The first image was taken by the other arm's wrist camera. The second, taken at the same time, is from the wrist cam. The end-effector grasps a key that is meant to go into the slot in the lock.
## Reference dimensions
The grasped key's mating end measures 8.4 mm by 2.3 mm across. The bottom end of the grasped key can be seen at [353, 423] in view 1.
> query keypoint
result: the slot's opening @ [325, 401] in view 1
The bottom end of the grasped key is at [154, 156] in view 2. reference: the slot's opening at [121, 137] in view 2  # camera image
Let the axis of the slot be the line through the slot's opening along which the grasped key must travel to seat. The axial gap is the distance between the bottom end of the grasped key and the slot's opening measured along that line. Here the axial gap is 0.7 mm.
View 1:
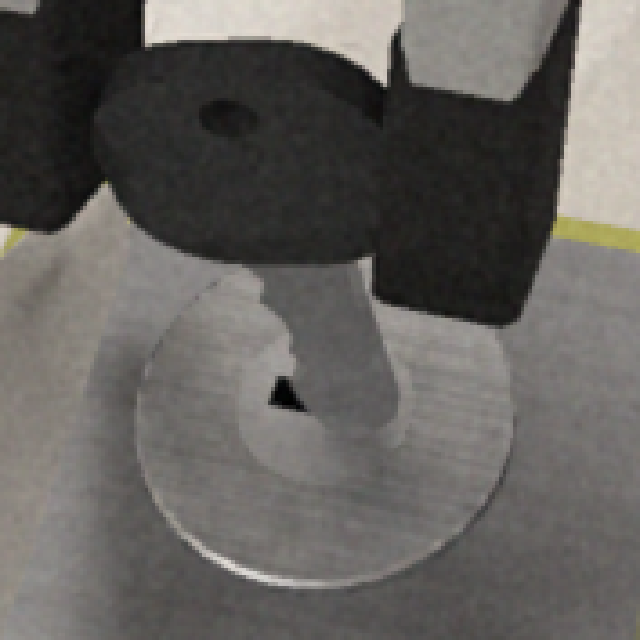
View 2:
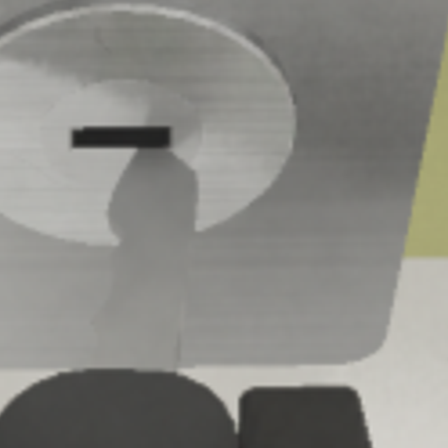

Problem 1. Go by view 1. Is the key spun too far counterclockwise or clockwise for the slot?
Counterclockwise
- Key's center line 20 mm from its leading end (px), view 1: [300, 281]
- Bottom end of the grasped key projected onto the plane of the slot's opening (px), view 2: [153, 150]
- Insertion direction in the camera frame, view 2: [-0.03, -0.82, 0.57]
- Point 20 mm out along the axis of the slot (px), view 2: [125, 318]
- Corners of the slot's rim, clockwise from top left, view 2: [70, 127], [171, 125], [171, 147], [71, 148]
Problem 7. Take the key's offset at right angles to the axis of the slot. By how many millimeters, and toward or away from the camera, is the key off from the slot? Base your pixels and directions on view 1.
2.8 mm toward the camera.
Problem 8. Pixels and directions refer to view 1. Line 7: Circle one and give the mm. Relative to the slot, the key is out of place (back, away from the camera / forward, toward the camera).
Forward, toward the camera, 2.8 mm
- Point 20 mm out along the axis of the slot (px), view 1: [304, 262]
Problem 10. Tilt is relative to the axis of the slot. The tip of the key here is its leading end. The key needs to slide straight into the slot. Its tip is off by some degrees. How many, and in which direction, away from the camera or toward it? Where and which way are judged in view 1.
2.6 degrees, toward the camera.
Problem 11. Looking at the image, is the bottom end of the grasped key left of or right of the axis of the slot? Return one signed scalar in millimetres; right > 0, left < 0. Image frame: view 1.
2.0
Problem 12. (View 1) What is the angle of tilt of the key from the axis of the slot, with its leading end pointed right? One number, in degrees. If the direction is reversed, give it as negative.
7.1
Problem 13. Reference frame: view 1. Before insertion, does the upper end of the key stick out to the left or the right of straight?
left
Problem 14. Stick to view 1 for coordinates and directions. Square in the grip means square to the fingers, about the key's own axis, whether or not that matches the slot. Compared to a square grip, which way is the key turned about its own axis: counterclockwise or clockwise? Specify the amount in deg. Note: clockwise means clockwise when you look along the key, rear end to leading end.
8.0 degrees counterclockwise
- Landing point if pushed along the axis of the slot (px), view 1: [353, 428]
